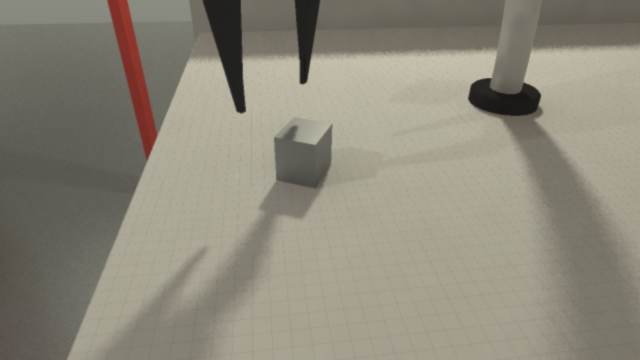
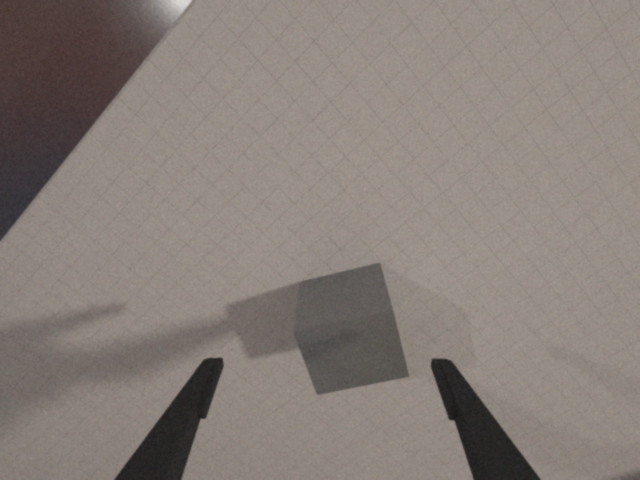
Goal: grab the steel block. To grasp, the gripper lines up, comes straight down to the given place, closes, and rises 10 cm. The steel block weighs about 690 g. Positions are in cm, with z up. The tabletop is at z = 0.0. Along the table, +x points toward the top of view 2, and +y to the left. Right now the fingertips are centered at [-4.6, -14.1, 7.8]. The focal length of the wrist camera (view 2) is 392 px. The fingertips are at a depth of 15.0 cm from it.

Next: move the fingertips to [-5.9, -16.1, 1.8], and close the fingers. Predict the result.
It's held firmly, and lifts cleanly.

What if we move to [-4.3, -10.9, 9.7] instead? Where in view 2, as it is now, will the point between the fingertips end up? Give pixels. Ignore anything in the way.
[232, 394]

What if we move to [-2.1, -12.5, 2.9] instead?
[293, 248]

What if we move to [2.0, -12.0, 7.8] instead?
[261, 194]

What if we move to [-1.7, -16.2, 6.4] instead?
[381, 276]
